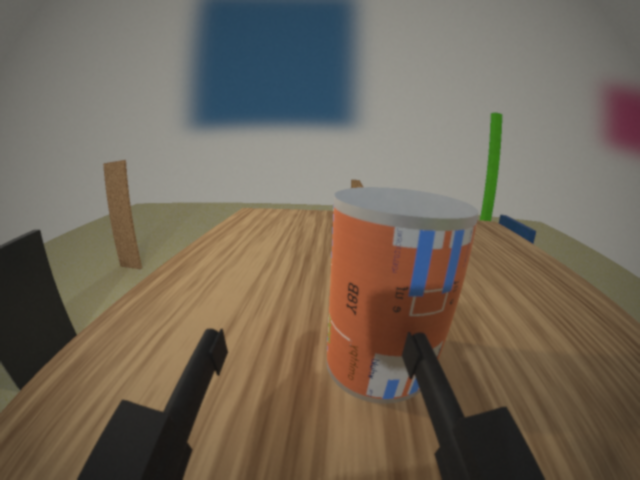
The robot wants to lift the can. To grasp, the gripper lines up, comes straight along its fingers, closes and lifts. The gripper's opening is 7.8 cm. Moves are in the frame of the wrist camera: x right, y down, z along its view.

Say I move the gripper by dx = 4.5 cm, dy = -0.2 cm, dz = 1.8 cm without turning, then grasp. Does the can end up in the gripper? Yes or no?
No

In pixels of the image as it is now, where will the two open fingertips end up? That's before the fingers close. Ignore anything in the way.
[327, 326] and [470, 319]
